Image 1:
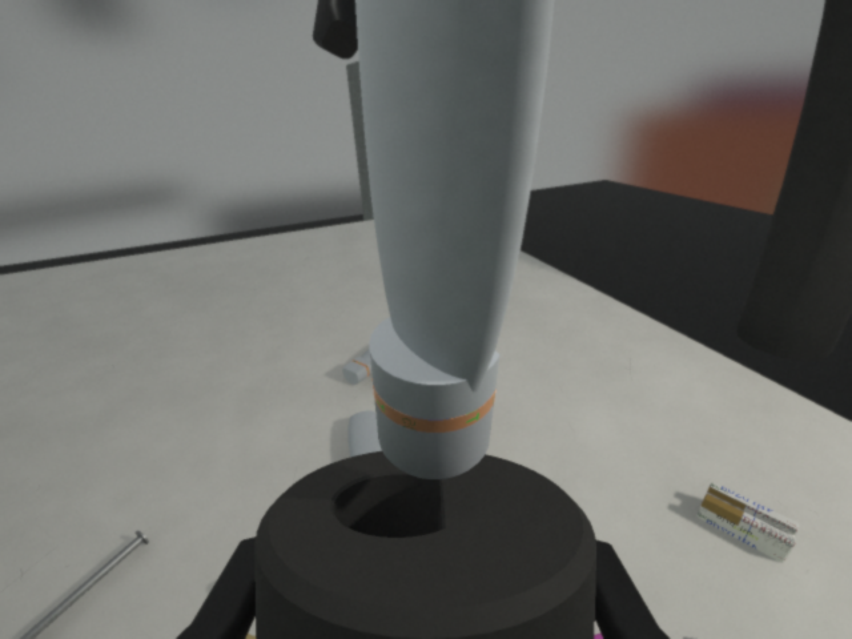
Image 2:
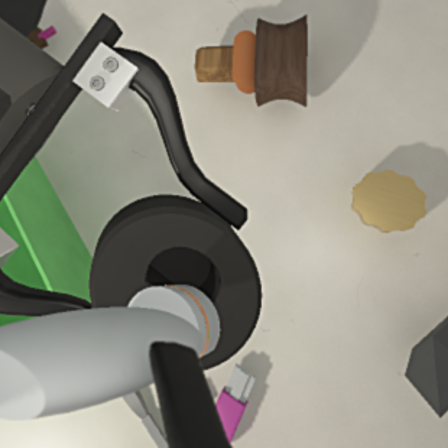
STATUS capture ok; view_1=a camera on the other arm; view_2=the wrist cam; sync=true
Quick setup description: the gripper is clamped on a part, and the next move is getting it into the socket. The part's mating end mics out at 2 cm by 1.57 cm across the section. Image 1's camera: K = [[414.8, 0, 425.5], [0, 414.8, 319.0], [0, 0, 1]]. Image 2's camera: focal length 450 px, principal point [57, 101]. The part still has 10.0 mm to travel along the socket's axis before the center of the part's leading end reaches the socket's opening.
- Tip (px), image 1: [434, 433]
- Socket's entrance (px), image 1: [400, 498]
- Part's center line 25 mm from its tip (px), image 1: [435, 316]
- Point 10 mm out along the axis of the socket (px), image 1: [400, 440]
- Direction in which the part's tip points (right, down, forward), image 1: [0.00, 0.84, 0.55]
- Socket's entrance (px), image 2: [182, 282]
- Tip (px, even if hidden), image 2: [185, 321]
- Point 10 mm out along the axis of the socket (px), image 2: [186, 297]
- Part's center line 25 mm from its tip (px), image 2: [153, 330]
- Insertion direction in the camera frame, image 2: [0.17, -0.02, 0.99]
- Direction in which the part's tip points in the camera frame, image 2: [0.54, 0.29, 0.79]
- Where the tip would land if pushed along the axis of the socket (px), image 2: [182, 305]
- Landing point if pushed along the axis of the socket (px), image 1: [433, 488]

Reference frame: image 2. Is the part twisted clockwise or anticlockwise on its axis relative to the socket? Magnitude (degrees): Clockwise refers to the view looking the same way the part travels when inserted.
35 degrees anticlockwise

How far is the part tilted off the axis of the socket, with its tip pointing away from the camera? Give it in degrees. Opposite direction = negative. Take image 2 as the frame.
25

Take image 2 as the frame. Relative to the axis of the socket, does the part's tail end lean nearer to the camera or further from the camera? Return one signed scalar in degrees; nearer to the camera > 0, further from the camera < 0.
25

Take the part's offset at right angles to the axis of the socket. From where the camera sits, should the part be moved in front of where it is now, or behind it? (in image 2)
in front

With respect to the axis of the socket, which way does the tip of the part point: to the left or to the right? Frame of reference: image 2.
Right
